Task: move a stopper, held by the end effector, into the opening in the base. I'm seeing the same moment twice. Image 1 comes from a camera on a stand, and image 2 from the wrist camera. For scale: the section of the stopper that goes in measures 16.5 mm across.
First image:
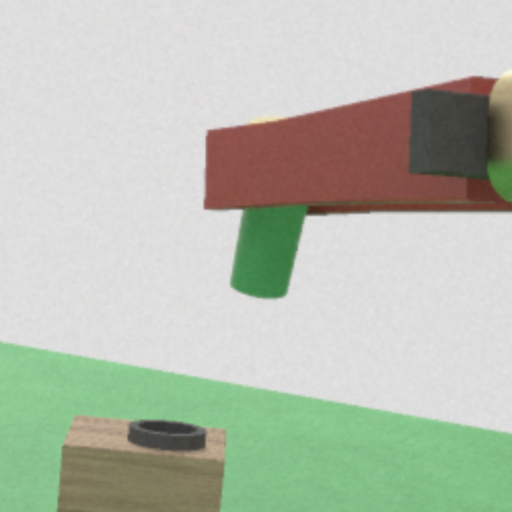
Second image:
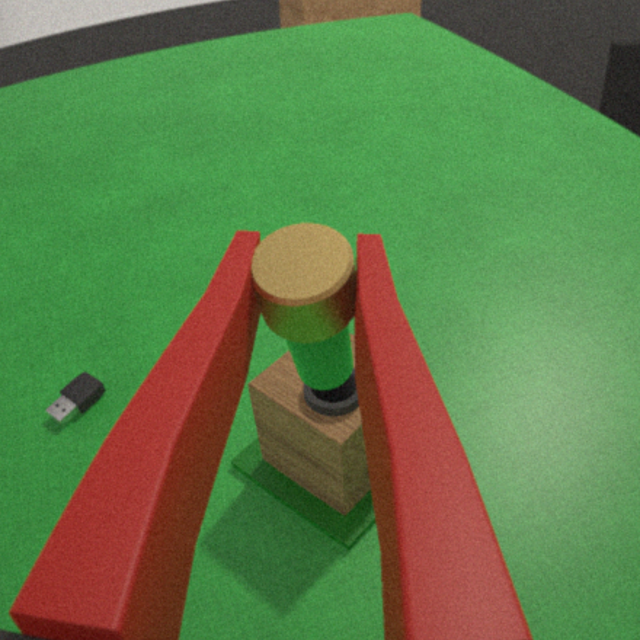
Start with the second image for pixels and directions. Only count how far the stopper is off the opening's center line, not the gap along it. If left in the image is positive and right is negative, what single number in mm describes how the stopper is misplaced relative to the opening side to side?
+2.3 mm

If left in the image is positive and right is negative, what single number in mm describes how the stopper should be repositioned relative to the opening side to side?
-2.3 mm

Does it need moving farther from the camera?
Yes.

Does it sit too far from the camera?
No.

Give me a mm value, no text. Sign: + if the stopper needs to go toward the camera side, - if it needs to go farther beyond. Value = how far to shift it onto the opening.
-33.7

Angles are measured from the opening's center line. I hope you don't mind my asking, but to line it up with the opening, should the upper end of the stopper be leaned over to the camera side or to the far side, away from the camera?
Far side

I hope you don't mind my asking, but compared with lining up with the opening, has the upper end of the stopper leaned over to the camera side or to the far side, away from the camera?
Camera side

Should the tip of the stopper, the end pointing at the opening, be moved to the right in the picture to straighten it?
No

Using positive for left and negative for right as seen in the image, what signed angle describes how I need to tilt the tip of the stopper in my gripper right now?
5°

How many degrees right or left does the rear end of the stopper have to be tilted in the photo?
5° right.
